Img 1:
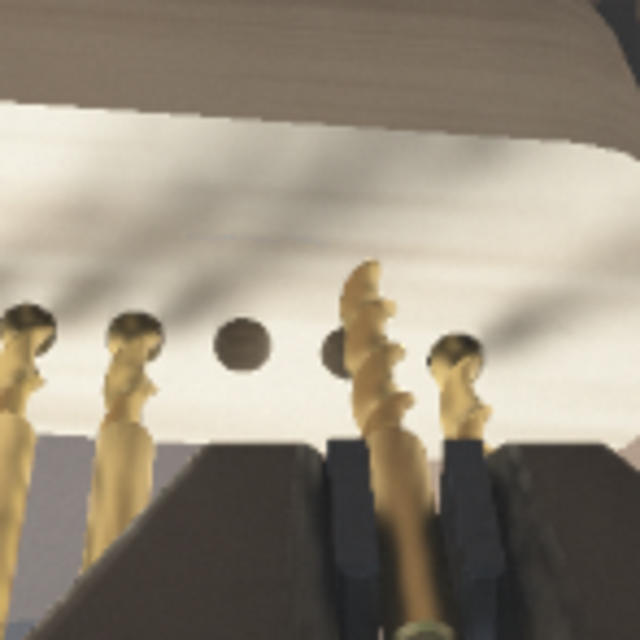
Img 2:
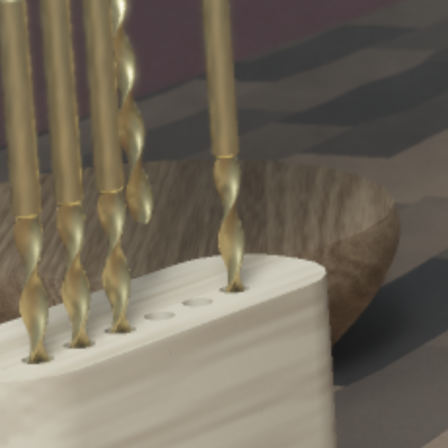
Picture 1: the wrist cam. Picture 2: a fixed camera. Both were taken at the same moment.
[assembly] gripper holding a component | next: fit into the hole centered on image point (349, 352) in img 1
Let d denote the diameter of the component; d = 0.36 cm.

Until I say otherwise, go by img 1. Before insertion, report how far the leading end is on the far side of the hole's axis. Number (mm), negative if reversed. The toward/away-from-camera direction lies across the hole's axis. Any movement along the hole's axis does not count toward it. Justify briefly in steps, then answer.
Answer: Img 1: leading end at [364, 284], hole at [349, 352]
Img 2: leading end at [142, 220], hole at [197, 302]
Let g be the gap along the axis, d the offset away from img 1's camera, and s the offset to the right in img 1
s ≈ 1.4 mm
In img 1 it looks -4.2 mm out along the axis: 0.37 g + 0.93 d - 0.01 s = -4.2
In img 2 it looks 11.0 mm out along the axis: 0.97 g - 0.14 d + 0.22 s = 11.0
Solving: g = 9.8 mm, d = -8.4 mm
Final answer: -8.4
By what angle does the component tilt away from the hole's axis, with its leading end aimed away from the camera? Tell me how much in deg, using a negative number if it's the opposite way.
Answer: 4
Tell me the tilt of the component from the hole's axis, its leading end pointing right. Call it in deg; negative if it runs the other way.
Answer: -1
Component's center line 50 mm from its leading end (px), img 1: [412, 581]
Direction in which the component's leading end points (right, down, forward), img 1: [-0.01, -0.37, 0.93]
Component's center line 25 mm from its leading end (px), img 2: [118, 31]
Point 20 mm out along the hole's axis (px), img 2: [187, 150]
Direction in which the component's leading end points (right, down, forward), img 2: [0.13, 0.99, 0.08]
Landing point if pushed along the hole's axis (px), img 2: [147, 294]
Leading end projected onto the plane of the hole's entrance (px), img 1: [358, 232]
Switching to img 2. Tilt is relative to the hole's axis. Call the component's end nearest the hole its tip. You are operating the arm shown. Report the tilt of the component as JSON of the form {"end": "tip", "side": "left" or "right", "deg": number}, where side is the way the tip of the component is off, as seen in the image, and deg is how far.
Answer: {"end": "tip", "side": "right", "deg": 3}
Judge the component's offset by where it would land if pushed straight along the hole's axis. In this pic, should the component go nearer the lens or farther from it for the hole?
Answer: Nearer
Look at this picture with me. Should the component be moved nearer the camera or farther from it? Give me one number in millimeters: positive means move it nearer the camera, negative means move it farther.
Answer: +5.8 mm
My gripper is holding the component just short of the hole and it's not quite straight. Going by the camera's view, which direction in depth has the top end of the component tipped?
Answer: Away from the camera
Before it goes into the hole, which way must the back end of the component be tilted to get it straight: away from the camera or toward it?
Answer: The back end must be tilted 3° toward the camera.
